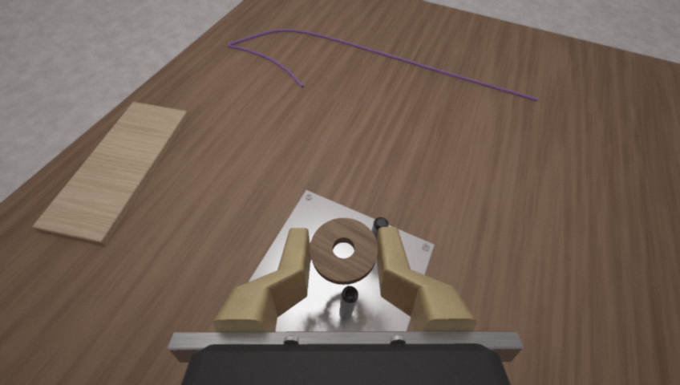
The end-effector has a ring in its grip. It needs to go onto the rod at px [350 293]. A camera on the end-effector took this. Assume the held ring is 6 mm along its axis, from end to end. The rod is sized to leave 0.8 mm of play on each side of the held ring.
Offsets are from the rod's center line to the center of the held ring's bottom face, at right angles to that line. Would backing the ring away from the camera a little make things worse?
Yes
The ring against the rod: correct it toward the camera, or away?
toward the camera
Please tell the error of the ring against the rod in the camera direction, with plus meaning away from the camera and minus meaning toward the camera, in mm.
+16 mm
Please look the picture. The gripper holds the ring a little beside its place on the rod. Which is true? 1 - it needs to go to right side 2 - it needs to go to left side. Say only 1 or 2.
1
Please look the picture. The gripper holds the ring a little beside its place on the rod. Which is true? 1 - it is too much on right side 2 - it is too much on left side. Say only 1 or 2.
2
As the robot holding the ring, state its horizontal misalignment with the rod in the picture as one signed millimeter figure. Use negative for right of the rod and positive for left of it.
+6 mm
